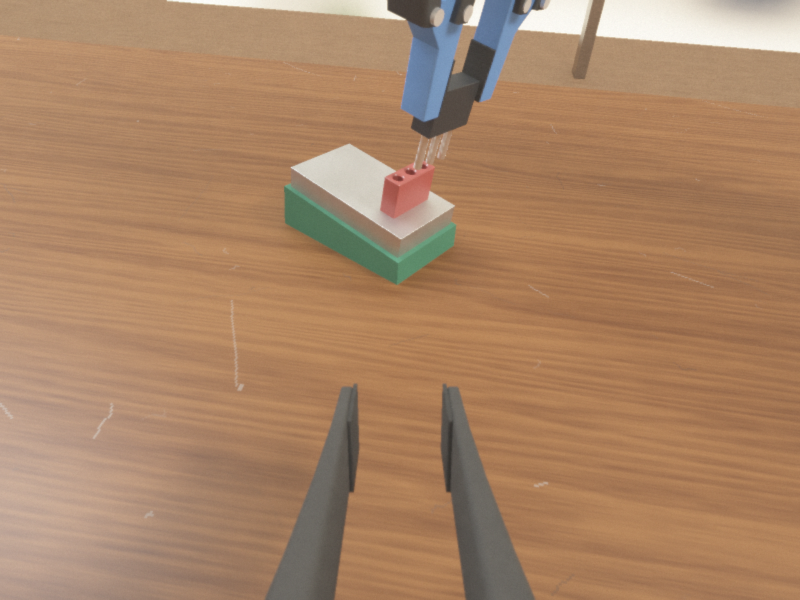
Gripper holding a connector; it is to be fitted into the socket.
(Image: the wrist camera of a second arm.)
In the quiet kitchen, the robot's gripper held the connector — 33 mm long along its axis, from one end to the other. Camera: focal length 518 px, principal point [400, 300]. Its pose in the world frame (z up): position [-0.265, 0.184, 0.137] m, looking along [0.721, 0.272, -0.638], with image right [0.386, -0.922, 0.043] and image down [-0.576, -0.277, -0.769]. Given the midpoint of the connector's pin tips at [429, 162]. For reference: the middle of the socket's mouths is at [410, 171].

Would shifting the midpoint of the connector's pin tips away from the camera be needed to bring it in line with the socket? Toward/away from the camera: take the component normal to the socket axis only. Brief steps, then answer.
Tip at [429, 162], socket at [410, 171]
Gap along the axis ≈ 6.9 mm
Pushed straight in, it lands at [426, 177]
Its miss has a component of 2.8 px towards the camera
Scale that way ≈ 1.25 px/mm
Offset = 2.8 / 1.25 = 2.2 mm
=> yes
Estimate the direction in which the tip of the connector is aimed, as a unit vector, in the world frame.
[0.00, 0.18, -0.98]
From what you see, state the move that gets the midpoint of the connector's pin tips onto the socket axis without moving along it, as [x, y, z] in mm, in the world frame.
[0.3, 7.1, 0.9]
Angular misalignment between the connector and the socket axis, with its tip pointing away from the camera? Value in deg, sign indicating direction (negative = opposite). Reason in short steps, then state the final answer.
If it were straight, the connector would be seen about 61° from end-on
It's seen about 62° from end-on
Its tail end leans 62 - 61 = 1° away from the camera, so its tip points towards the camera
=> -1
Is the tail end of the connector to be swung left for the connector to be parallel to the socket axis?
yes
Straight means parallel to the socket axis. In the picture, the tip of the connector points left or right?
left
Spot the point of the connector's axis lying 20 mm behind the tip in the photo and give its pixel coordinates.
[442, 116]
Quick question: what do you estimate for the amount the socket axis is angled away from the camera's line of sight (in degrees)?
60
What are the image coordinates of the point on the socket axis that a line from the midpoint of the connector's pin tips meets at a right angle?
[413, 156]
